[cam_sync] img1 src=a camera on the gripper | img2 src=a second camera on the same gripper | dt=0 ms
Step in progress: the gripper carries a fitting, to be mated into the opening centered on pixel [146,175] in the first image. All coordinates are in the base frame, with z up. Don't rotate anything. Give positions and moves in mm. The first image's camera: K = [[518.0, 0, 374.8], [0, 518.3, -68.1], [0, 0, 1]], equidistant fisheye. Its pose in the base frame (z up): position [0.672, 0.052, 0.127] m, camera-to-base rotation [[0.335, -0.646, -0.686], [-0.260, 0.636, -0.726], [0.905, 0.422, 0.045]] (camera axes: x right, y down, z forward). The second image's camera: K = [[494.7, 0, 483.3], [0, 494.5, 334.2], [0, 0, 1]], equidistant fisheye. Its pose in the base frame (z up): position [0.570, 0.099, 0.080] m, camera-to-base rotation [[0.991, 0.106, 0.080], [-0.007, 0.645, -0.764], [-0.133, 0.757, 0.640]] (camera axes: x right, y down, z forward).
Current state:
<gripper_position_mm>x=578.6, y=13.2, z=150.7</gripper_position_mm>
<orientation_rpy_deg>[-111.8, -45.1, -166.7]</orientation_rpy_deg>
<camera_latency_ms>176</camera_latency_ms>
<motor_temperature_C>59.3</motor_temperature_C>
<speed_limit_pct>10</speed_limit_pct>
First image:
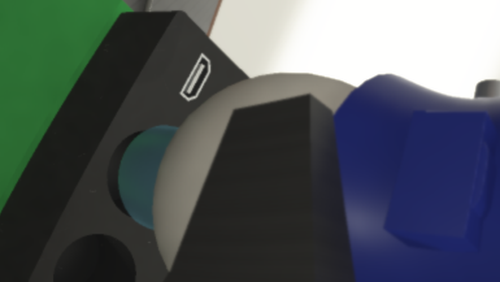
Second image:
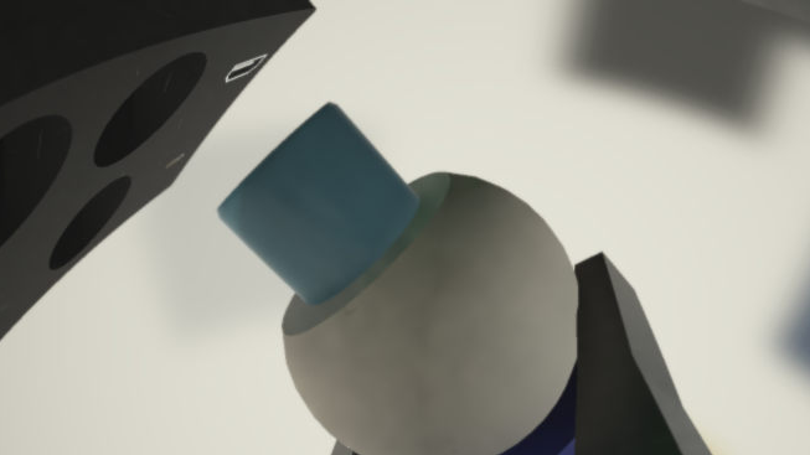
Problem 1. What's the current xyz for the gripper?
x=578.6, y=13.2, z=150.7
